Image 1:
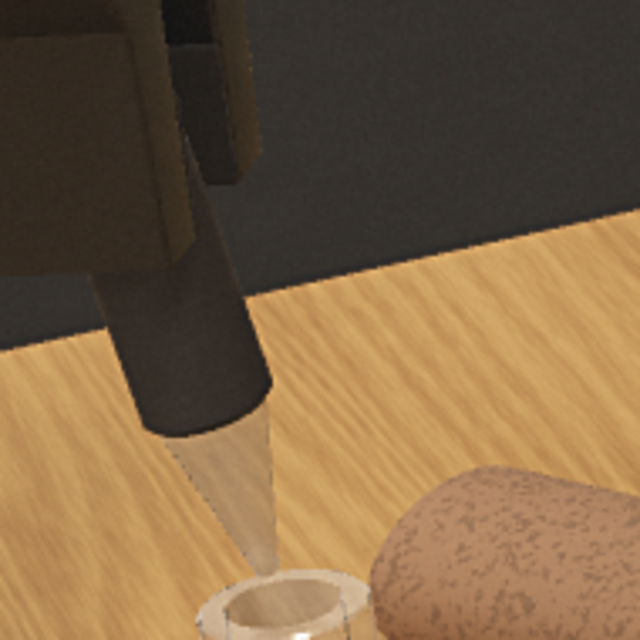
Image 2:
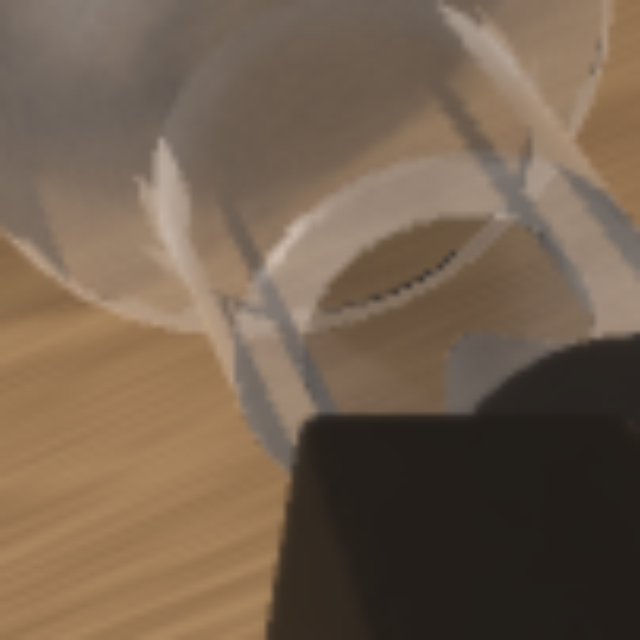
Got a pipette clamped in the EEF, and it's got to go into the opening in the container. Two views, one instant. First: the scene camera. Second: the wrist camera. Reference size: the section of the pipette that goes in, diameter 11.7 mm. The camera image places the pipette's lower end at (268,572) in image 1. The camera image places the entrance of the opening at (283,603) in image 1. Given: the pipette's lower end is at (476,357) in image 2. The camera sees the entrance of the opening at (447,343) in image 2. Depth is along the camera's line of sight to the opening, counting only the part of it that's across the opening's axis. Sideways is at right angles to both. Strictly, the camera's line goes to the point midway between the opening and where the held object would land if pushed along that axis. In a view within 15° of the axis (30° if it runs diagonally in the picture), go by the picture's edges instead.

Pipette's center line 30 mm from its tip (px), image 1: (173,307)
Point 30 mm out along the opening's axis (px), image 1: (240,330)
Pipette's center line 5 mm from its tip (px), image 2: (510,393)
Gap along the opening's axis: 3.4 mm
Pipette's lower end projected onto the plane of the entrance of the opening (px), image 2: (454,320)
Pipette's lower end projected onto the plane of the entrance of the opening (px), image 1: (273,603)

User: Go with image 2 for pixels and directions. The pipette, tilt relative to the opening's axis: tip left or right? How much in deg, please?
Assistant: Left, 4°

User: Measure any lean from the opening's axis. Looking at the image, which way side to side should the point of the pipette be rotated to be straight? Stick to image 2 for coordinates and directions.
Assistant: Right

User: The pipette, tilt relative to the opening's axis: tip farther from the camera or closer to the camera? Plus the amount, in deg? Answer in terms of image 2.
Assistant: Farther, 9°

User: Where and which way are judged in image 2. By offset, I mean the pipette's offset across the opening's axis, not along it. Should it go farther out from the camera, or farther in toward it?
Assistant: Farther out from the camera, 0.8 mm.

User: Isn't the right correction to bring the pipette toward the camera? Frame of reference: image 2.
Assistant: No

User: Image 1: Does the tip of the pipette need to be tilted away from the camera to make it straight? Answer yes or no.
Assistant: yes

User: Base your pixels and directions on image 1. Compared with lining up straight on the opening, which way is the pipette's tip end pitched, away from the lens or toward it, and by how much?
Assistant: Toward the lens, 2°
